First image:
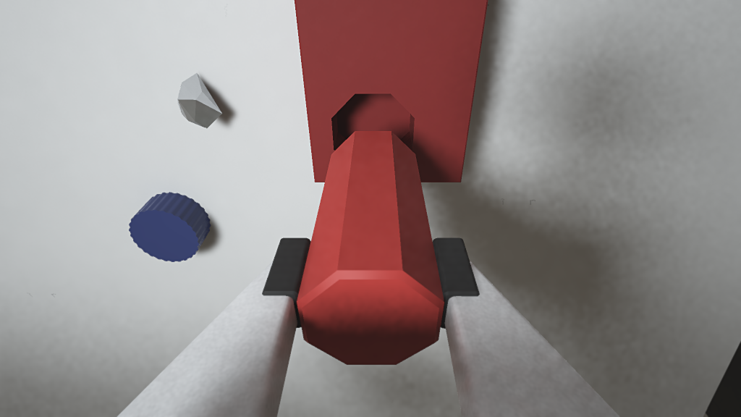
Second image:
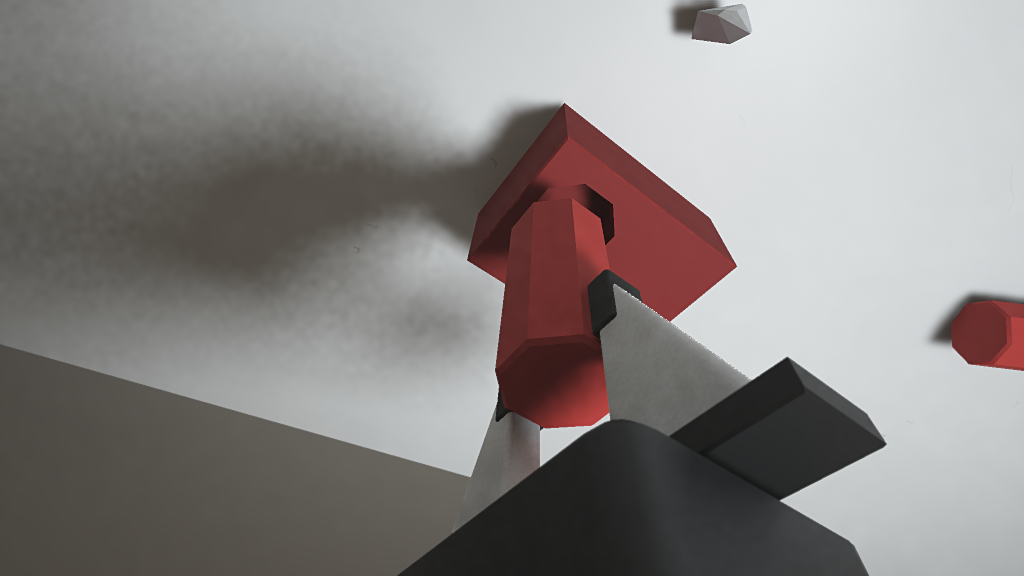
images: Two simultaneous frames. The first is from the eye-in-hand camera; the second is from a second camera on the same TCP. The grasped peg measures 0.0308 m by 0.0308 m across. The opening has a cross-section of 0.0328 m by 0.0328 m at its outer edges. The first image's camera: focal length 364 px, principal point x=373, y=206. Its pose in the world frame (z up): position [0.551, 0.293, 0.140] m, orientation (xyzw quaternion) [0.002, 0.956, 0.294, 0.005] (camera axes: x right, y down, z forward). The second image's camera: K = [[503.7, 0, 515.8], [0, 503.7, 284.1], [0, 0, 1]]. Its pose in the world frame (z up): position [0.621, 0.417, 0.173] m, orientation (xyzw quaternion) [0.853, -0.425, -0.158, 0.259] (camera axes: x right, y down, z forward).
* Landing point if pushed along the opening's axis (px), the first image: x=373, y=149
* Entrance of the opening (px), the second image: x=570, y=225
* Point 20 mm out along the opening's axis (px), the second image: x=572, y=252
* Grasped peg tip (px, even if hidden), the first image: x=373, y=168

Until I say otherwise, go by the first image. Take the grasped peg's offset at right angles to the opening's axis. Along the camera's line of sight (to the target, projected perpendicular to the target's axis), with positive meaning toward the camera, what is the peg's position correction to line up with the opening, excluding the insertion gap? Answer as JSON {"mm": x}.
{"mm": 6.7}

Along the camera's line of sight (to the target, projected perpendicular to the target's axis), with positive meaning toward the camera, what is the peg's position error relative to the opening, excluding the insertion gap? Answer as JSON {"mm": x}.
{"mm": -6.7}
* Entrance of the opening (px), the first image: x=373, y=134
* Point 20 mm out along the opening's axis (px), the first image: x=372, y=156

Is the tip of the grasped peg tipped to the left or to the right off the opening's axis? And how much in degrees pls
0°
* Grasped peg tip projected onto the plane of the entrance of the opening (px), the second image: x=556, y=216
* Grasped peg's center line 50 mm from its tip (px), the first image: x=371, y=257
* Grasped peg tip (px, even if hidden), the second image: x=557, y=237
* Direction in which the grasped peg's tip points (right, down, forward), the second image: [0.05, -0.58, 0.82]
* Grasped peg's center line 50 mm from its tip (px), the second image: x=560, y=329
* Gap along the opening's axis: 16.4 mm
